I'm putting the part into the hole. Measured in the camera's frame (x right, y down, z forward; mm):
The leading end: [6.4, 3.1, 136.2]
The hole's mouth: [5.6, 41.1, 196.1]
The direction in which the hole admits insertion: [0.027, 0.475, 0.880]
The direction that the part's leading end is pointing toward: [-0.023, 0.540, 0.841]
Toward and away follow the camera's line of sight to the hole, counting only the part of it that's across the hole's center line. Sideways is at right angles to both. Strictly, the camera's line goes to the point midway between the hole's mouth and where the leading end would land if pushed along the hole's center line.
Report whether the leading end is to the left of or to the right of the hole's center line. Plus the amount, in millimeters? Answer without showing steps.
Right, 2.7 mm
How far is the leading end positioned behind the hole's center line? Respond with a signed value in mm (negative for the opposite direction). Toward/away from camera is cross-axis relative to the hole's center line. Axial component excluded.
+5.0
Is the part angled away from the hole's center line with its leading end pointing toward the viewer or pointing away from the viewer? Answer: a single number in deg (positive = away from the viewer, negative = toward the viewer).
-4
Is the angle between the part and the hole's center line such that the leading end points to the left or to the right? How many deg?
Left, 3°
